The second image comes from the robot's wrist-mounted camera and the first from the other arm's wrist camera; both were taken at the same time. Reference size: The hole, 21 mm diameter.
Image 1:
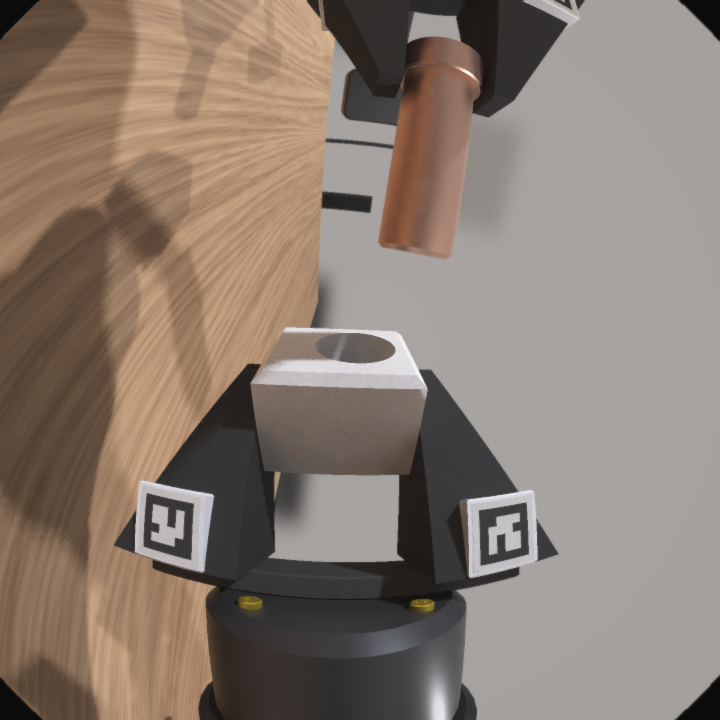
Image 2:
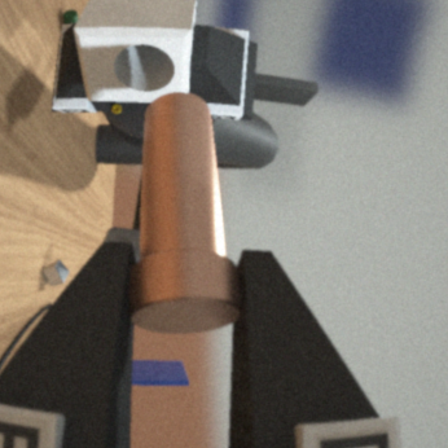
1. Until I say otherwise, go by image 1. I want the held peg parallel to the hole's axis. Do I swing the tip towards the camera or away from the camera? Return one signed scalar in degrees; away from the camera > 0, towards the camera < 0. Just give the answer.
4

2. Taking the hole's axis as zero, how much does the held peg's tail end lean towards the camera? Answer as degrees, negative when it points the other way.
-4

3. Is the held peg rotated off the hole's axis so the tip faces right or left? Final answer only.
left

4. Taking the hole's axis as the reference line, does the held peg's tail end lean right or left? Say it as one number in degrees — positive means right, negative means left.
5

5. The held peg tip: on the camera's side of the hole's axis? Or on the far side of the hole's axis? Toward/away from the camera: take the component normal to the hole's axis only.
far side

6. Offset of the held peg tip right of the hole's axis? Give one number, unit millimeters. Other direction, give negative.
12.9

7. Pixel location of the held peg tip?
(413, 253)

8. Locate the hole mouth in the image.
(355, 346)

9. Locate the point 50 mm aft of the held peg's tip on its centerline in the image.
(439, 85)

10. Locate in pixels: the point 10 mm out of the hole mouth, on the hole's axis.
(357, 308)

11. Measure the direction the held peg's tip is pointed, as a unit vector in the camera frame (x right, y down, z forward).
[-0.15, 0.92, 0.35]

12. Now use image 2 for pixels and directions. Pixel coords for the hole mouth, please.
(144, 69)

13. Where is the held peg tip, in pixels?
(177, 114)

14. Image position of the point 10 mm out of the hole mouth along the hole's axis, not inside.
(139, 88)

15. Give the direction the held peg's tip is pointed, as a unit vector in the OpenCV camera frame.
[-0.09, -0.87, 0.48]

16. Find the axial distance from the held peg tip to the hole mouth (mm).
24.7 mm

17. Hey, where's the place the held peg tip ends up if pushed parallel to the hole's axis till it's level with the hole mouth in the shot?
(184, 63)

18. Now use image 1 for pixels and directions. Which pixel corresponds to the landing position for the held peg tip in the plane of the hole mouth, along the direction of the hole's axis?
(404, 343)

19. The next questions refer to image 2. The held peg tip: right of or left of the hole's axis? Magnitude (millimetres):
right, 12.9 mm

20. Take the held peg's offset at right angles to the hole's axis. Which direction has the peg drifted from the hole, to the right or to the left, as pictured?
It has drifted to the right.
